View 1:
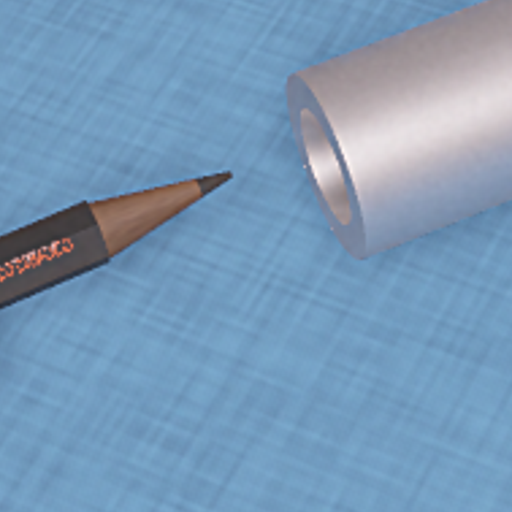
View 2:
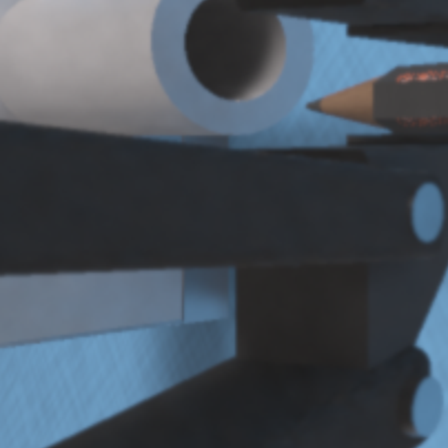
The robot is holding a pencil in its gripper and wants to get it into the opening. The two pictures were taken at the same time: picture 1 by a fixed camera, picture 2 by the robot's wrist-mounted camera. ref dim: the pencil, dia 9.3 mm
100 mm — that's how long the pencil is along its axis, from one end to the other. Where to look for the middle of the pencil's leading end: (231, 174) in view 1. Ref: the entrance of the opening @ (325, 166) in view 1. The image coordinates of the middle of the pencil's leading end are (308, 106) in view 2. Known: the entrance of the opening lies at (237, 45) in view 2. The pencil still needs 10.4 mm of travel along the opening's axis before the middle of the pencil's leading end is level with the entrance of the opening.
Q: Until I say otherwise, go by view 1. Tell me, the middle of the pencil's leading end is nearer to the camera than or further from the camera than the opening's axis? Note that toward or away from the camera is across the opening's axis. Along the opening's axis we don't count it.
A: further
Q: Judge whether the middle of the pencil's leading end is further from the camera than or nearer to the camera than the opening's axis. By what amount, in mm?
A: further, 9.7 mm
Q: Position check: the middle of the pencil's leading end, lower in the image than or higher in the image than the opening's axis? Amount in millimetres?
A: higher, 3.5 mm
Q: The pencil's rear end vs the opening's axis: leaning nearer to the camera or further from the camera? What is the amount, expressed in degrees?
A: further, 1.1°
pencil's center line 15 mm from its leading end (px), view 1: (128, 218)
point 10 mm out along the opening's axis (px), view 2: (274, 41)
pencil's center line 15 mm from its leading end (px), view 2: (375, 102)
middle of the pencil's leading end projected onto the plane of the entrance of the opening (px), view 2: (268, 107)
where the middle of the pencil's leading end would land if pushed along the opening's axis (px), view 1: (301, 147)
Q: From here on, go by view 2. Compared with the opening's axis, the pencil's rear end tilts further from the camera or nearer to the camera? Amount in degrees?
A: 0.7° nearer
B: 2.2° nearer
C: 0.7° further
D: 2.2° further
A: D
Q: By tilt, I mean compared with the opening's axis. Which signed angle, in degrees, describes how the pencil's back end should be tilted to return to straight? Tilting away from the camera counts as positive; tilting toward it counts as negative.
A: -2.2°
